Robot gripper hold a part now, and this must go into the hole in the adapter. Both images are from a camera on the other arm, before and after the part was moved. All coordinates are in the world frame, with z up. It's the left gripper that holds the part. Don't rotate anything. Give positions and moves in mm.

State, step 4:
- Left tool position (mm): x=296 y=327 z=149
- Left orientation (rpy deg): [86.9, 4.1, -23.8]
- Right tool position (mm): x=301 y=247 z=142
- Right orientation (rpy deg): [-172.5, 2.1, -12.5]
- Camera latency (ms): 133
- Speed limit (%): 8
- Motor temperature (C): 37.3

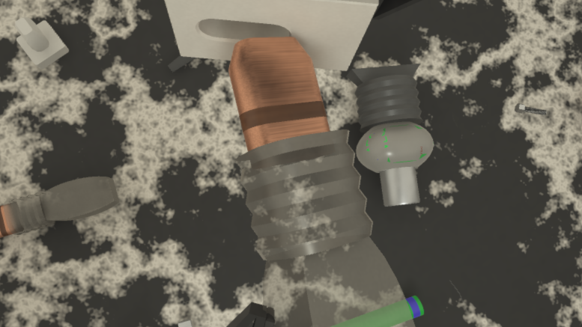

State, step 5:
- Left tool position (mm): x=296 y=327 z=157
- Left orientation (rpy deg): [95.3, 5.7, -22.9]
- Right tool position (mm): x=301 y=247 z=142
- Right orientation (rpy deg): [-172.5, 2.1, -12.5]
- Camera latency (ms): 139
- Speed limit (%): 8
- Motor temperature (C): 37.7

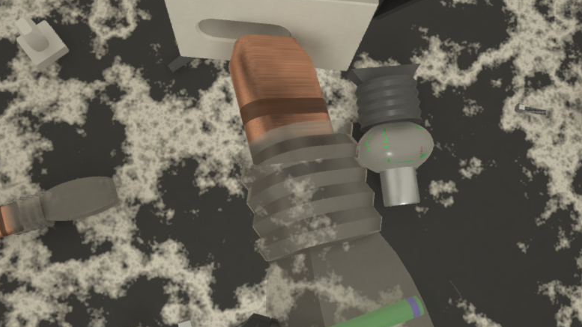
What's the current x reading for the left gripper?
296
